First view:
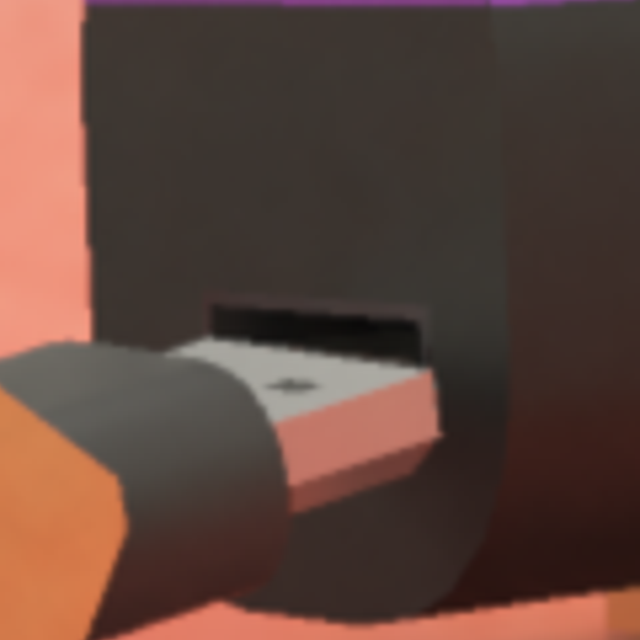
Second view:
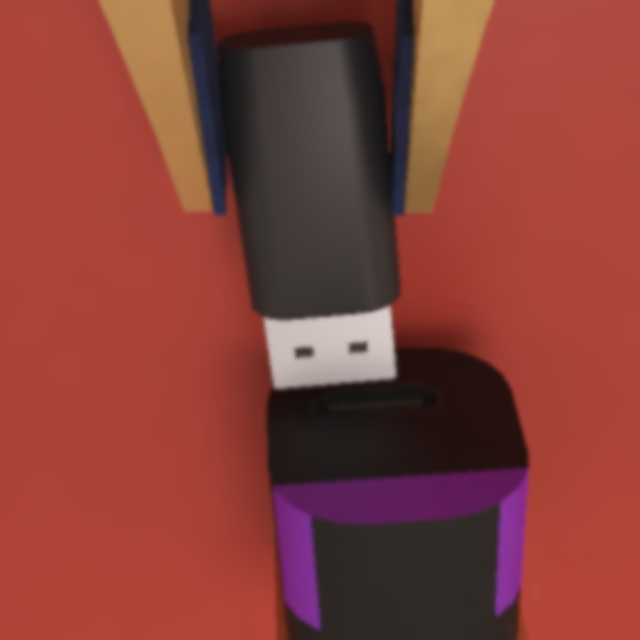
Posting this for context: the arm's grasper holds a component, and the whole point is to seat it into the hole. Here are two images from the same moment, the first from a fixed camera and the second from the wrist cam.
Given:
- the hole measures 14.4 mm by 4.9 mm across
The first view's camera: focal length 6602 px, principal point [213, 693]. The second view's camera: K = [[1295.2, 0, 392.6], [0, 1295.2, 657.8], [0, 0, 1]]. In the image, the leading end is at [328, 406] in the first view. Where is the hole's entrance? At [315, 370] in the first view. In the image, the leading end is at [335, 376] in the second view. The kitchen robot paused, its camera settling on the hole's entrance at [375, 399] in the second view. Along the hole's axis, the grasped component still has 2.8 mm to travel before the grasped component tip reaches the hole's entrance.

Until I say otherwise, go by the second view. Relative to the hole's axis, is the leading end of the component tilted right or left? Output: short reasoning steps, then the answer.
Leading end at [335, 376]
30 mm back along its center line: [303, 105]
If it were straight, that would be at [319, 119]
The difference has a component of 15.6 px left
At about 9.86 px/mm, that's 15.6 / 9.86 = 1.6 mm
Its tail end leans asin(1.6 / 30) = 3° that way, so its leading end points right
=> right
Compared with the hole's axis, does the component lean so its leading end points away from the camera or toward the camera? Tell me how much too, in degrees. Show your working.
If it were straight, the component would be seen about 57° from end-on
It's seen about 66° from end-on
Its tail end leans 66 - 57 = 9° away from the camera, so its leading end points toward the camera
=> toward, 9°
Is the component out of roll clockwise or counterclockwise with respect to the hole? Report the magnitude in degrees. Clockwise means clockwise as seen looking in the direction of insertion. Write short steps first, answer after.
Across its leading end, its midline runs from [276, 381] to [395, 371]
Matched to the hole, that would run from [275, 382] to [395, 369]
So it's rolled about 3° clockwise
=> clockwise, 3°
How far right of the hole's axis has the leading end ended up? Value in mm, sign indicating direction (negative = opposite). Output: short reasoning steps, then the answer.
Leading end at [335, 376], hole at [375, 399]
Gap along the axis ≈ 2.8 mm
Pushed straight in, it lands at [336, 396]
Its miss has a component of 38.4 px left
Scale that way ≈ 8.47 px/mm
Offset = 38.4 / 8.47 = 4.5 mm
=> -4.5
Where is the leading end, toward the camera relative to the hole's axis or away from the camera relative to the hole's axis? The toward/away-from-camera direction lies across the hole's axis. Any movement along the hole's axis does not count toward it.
away
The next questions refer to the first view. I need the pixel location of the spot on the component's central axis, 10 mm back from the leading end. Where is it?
[143, 467]
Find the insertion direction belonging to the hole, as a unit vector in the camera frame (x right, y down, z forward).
[0.80, -0.12, 0.58]
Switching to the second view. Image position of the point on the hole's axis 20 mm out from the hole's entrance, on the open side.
[369, 240]
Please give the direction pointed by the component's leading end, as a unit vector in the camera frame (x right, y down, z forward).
[0.08, 0.80, 0.60]
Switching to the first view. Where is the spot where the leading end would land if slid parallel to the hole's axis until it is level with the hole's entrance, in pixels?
[383, 400]
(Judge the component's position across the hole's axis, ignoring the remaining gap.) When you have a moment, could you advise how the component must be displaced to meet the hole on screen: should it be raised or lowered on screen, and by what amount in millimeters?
Raised, 1.5 mm
